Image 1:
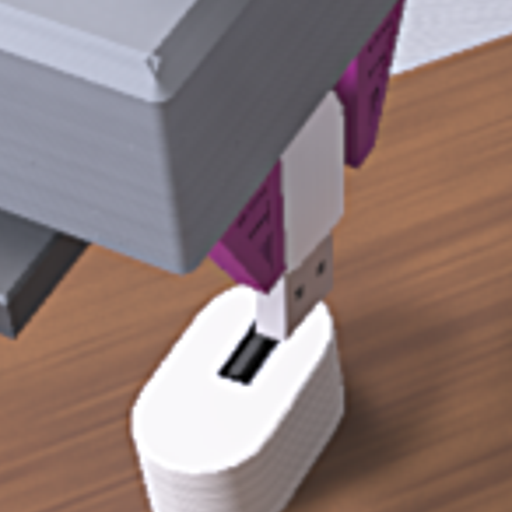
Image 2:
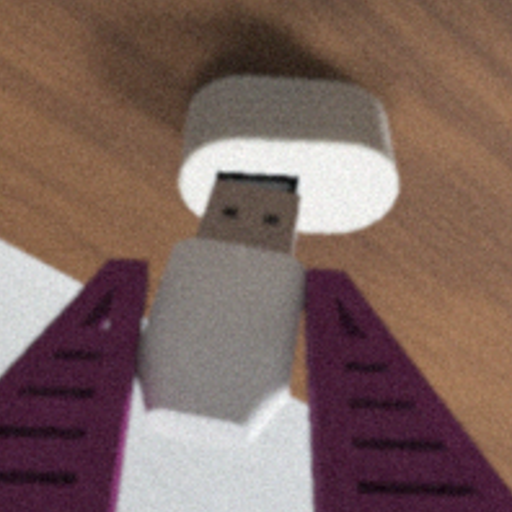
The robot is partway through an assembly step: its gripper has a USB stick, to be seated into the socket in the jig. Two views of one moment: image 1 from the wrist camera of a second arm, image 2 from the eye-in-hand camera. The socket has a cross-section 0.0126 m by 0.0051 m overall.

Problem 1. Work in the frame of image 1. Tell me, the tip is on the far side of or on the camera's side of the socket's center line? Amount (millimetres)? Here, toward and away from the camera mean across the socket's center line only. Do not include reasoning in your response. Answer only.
3.7 mm to the camera's side
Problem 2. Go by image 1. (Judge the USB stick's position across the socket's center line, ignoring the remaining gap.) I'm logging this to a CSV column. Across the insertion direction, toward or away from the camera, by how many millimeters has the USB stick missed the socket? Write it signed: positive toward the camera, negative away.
3.7
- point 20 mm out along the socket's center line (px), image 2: (256, 292)
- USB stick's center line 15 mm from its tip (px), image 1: (292, 216)
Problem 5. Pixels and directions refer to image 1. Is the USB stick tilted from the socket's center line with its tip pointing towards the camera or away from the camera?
towards
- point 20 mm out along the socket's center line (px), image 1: (236, 241)
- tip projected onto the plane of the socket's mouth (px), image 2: (257, 150)
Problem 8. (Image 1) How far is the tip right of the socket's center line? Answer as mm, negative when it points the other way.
5.6
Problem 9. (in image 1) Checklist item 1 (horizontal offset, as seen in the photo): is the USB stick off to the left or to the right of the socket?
Right
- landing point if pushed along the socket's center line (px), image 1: (303, 360)
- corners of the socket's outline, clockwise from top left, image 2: (215, 169), (301, 174), (297, 198), (213, 194)
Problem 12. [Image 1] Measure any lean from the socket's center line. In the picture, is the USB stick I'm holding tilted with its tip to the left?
Yes
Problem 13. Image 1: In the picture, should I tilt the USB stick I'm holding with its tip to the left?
No
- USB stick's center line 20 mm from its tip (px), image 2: (226, 317)
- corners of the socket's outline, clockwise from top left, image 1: (263, 307), (297, 318), (248, 387), (214, 375)
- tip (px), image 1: (295, 310)
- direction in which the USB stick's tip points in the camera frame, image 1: [-0.03, 0.84, 0.55]
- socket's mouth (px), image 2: (257, 184)
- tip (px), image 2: (257, 197)
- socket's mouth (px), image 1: (256, 346)
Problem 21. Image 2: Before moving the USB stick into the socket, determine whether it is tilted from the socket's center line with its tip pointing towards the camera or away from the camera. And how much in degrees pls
1° away
